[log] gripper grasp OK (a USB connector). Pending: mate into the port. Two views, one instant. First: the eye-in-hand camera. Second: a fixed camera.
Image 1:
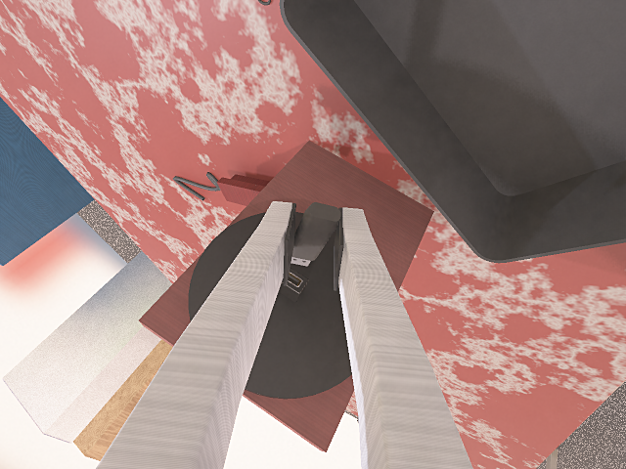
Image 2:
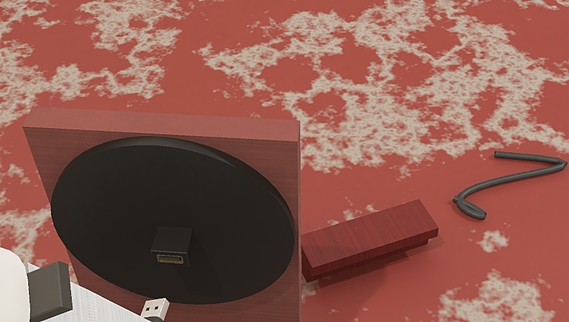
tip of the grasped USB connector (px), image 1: (297, 260)
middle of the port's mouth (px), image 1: (291, 278)
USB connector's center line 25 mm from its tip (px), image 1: (308, 241)
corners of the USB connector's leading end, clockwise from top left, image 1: (288, 255), (308, 259), (307, 266), (287, 262)
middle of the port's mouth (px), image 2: (170, 259)
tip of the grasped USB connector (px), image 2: (157, 301)
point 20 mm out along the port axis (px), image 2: (161, 290)
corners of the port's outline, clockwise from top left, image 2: (157, 255), (181, 256), (182, 262), (158, 261)
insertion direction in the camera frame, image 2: [0.10, -0.70, 0.70]
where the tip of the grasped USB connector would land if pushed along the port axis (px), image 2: (169, 257)
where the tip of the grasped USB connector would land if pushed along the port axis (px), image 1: (291, 279)

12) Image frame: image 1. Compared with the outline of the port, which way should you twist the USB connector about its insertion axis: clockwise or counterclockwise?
Twist it clockwise.

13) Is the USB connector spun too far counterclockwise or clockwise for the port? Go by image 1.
Counterclockwise

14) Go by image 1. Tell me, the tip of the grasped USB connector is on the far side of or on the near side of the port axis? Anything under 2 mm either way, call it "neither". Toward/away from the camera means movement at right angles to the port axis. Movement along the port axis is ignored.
neither

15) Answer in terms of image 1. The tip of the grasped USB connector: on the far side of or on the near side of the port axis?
near side

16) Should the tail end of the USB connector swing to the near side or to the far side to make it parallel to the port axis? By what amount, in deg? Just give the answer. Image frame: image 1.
far side, 1.8°

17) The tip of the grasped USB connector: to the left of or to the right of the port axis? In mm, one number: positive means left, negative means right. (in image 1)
0.1

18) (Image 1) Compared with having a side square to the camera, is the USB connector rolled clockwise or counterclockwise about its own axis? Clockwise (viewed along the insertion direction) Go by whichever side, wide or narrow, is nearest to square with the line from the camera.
counterclockwise

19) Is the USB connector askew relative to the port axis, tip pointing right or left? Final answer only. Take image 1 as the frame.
left
